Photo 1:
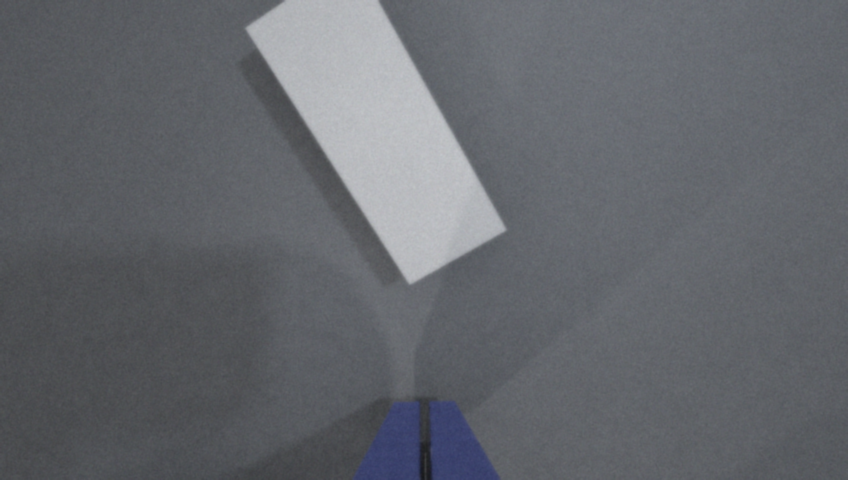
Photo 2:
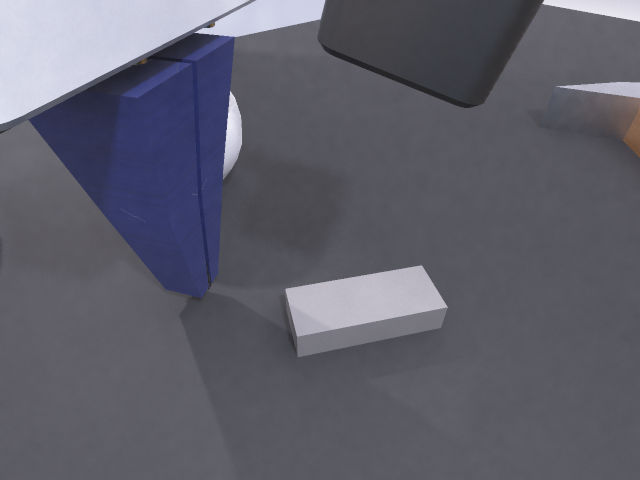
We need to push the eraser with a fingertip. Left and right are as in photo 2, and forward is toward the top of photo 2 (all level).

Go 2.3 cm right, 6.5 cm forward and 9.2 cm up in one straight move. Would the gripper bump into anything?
No
